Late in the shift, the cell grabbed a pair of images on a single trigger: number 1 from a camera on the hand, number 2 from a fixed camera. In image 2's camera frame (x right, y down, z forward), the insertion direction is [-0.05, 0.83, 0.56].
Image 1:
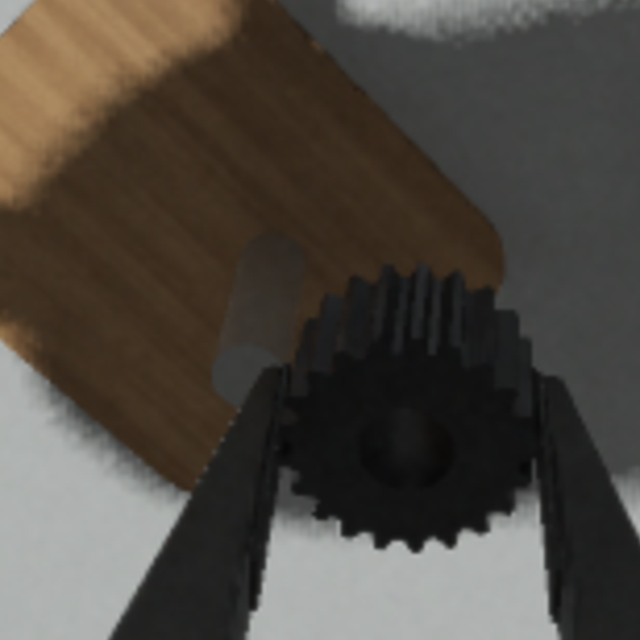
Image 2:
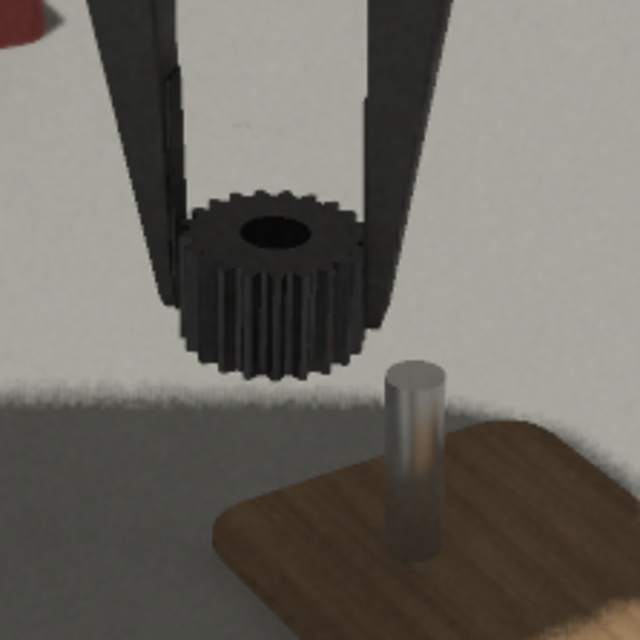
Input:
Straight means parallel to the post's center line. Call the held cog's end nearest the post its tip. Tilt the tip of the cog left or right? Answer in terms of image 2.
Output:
Right
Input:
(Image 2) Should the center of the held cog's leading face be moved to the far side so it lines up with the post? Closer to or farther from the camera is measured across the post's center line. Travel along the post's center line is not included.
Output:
Yes
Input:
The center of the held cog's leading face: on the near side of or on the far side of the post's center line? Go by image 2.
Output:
Near side
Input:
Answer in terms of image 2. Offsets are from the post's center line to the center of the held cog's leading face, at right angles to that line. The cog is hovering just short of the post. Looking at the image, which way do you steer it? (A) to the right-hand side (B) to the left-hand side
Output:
A
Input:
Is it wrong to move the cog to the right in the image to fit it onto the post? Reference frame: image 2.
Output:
No
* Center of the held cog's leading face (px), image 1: (414, 369)
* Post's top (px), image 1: (248, 377)
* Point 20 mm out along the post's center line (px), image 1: (229, 470)
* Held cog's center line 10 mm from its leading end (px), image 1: (409, 415)
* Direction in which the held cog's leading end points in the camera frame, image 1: [0.09, -0.52, 0.85]
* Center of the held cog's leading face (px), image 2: (273, 334)
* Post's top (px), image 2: (415, 375)
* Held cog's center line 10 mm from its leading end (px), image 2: (274, 274)
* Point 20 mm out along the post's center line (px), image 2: (417, 258)
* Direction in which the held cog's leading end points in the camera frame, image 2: [-0.08, 0.83, 0.56]
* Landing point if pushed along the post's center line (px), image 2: (274, 384)
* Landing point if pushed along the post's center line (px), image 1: (415, 332)
